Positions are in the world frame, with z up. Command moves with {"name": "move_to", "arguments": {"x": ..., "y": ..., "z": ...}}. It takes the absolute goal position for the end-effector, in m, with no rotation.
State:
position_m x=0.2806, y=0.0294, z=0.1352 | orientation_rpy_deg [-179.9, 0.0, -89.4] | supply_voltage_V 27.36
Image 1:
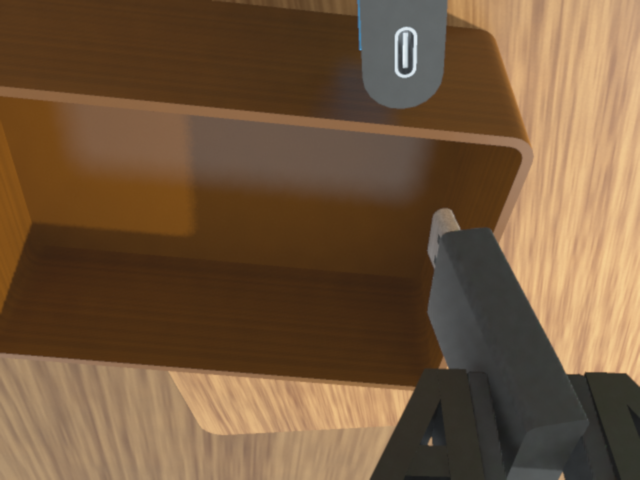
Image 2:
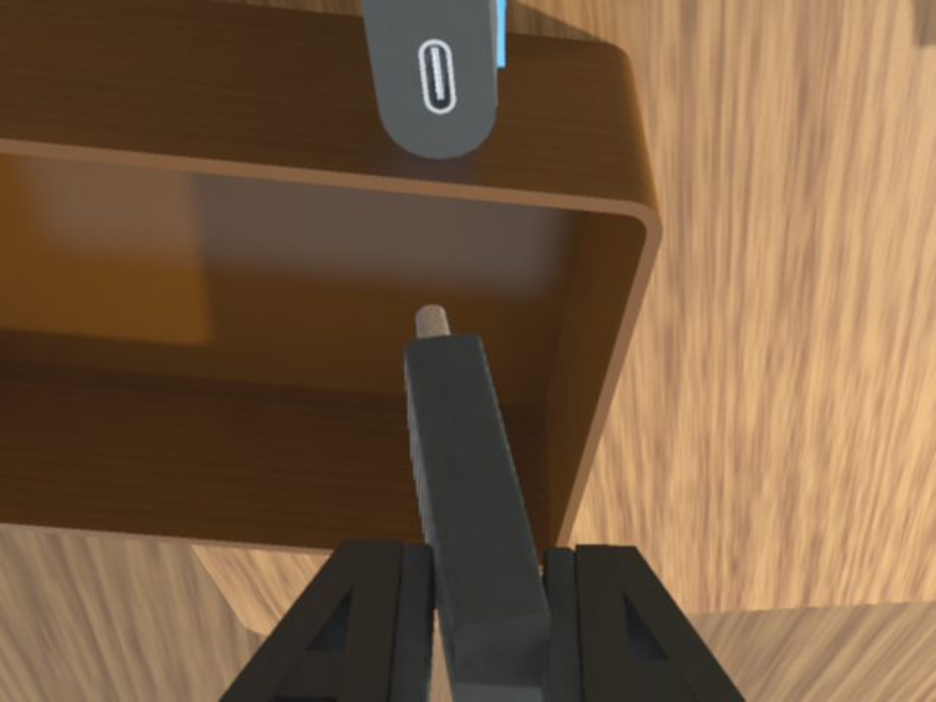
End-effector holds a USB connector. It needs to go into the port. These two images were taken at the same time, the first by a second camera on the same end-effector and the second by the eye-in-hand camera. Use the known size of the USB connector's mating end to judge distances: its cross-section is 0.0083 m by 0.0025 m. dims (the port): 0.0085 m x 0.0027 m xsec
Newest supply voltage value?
27.36 V
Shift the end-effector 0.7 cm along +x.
{"name": "move_to", "arguments": {"x": 0.2876, "y": 0.0294, "z": 0.1352}}
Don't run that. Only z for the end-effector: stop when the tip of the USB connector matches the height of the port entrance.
{"name": "move_to", "arguments": {"x": 0.2806, "y": 0.0294, "z": 0.0924}}
